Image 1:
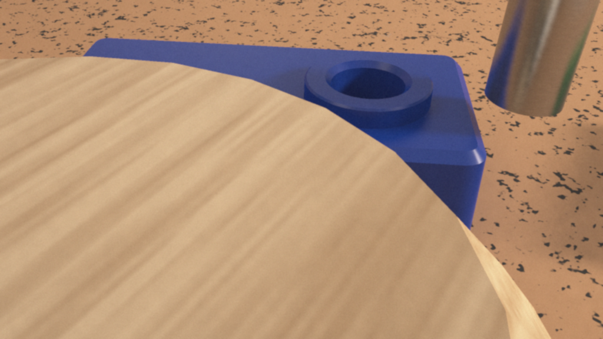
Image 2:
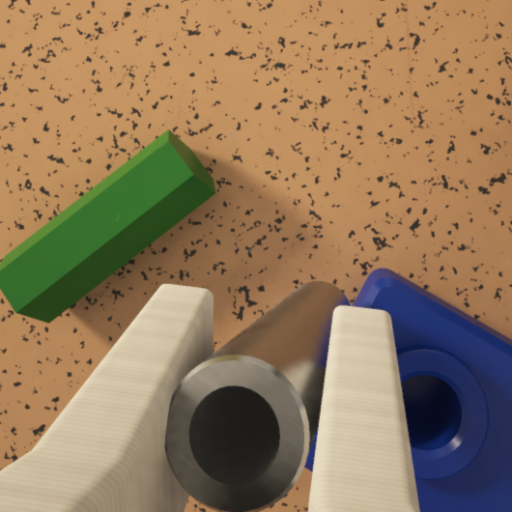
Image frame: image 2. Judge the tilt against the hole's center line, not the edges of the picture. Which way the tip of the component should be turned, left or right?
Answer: It should be turned to the left.
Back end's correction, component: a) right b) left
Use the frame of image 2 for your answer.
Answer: a
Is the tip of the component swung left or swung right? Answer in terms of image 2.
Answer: It's swung right.
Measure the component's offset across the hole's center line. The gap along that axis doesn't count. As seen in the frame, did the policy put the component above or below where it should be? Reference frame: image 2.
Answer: Above
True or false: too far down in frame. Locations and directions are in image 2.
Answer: False
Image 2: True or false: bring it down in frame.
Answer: True
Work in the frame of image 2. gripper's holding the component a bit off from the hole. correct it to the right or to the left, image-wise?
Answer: to the right
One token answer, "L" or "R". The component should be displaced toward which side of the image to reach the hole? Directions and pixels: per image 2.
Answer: R
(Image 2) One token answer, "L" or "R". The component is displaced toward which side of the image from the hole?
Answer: L
